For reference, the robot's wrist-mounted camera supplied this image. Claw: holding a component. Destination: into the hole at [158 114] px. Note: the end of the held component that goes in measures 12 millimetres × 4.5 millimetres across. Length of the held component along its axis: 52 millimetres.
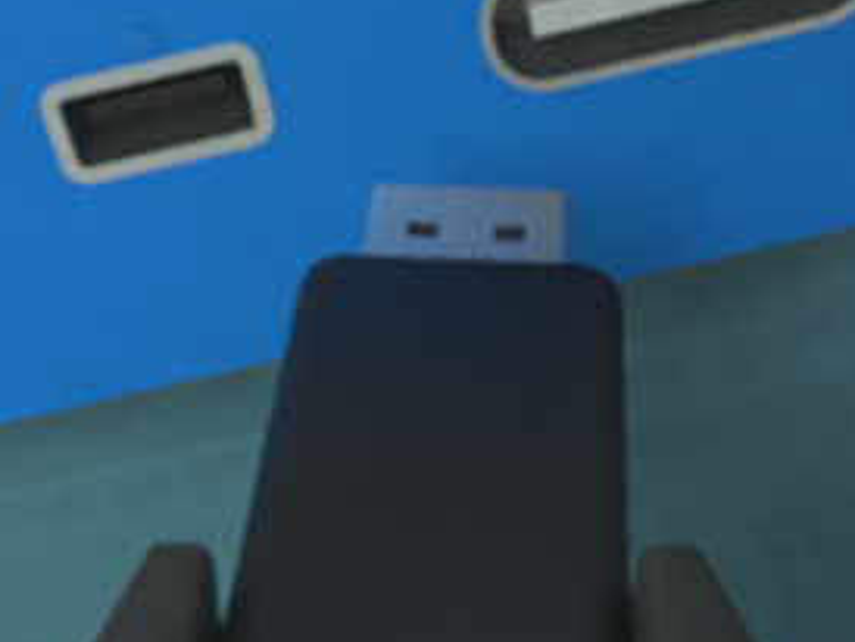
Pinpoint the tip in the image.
[469, 217]

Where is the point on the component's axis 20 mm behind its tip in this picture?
[452, 399]

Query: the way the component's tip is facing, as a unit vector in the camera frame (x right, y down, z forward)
[0.06, -0.67, 0.74]

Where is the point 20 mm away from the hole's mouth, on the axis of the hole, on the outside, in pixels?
[160, 260]

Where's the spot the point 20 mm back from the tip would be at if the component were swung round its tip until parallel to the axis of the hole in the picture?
[519, 391]

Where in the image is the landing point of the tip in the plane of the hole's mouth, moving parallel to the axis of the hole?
[441, 119]

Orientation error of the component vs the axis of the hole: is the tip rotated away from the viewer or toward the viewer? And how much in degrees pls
0°

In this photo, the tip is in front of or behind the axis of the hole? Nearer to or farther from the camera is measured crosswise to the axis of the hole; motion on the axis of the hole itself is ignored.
behind

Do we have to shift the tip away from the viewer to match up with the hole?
no

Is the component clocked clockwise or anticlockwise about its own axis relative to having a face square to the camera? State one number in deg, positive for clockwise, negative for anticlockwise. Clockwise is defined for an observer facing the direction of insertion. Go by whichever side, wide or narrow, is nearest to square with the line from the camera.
-4

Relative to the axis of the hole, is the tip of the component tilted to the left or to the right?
right

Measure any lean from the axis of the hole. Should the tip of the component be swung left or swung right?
It should be swung left.

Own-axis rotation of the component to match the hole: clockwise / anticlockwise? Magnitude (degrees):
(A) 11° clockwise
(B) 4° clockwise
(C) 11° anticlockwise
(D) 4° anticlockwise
C

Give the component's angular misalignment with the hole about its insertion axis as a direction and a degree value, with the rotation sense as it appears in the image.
clockwise 11 deg

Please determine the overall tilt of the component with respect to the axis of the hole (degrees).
11
